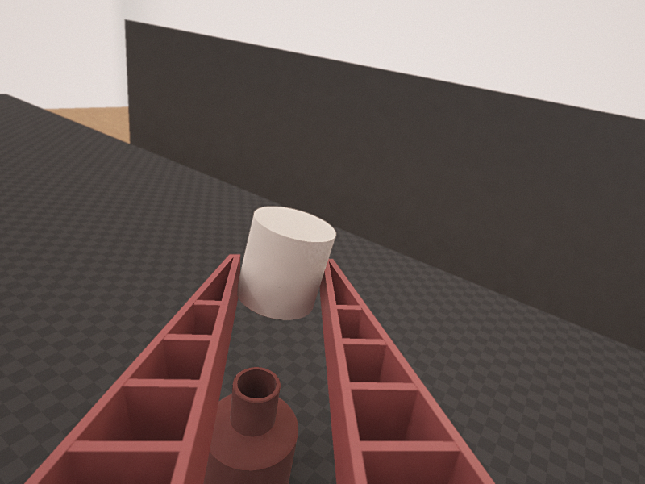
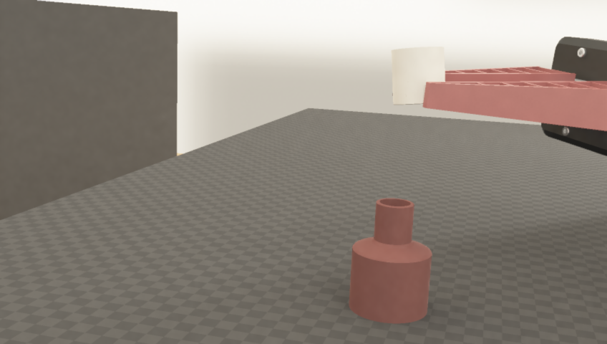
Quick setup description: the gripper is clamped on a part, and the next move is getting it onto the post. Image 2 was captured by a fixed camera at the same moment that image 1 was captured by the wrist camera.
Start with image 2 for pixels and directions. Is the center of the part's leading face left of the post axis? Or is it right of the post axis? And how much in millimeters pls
7.7 mm right

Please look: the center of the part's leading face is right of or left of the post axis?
right

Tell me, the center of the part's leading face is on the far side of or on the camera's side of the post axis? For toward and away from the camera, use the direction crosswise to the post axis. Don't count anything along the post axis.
far side

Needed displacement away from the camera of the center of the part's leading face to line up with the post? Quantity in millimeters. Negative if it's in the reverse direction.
-7.2

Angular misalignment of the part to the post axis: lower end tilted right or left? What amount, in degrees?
6° right

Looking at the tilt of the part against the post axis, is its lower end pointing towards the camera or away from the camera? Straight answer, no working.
towards
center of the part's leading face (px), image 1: (275, 297)
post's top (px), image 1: (257, 383)
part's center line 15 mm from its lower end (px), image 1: (287, 254)
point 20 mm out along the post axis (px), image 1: (262, 341)
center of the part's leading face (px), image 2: (419, 103)
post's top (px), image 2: (395, 202)
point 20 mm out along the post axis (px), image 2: (398, 160)
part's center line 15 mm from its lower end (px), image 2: (418, 70)
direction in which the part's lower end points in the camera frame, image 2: [0.05, 0.99, 0.11]
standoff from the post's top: 46.0 mm
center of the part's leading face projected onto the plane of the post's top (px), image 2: (411, 200)
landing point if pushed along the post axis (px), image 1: (261, 405)

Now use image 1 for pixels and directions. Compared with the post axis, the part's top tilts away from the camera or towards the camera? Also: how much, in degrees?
3° away

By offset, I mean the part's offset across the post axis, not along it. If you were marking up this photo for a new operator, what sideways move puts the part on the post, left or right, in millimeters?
Left, 2.5 mm

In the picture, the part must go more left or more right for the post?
More left
